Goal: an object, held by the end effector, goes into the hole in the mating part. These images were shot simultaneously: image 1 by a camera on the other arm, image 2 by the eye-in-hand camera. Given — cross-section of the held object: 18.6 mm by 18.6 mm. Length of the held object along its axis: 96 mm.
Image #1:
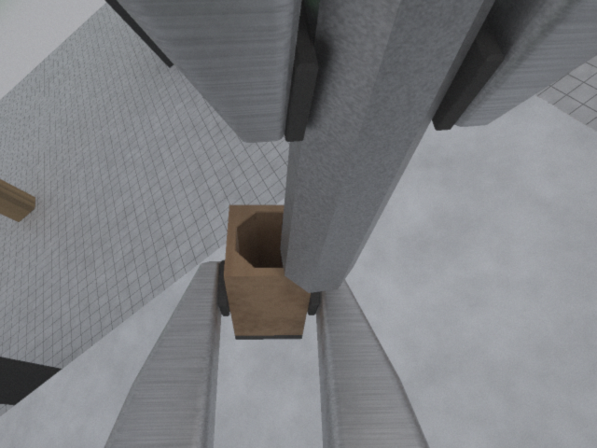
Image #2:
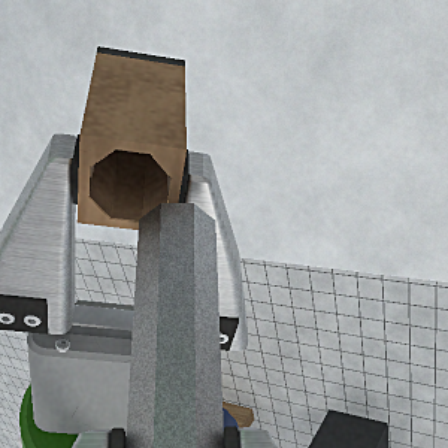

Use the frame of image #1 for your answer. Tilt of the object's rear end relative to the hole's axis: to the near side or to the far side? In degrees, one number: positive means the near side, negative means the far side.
8
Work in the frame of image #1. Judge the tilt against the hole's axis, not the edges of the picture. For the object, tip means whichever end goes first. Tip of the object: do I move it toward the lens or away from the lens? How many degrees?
Toward the lens, 8°
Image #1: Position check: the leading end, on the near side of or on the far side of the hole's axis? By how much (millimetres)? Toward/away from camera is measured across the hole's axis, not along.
near side, 7 mm
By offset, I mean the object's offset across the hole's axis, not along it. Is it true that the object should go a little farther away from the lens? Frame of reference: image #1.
Yes
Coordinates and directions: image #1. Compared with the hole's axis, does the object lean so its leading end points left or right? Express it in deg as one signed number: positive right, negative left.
-1
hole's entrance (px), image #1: [269, 238]
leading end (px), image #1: [316, 257]
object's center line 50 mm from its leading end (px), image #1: [352, 136]
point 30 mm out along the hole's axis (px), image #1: [269, 165]
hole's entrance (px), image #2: [129, 187]
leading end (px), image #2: [177, 231]
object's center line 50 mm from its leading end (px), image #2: [175, 406]
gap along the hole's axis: 3 mm
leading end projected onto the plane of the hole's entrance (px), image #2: [177, 223]
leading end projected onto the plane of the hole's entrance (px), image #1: [315, 264]
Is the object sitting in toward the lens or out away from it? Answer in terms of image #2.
out
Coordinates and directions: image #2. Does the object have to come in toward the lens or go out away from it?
in
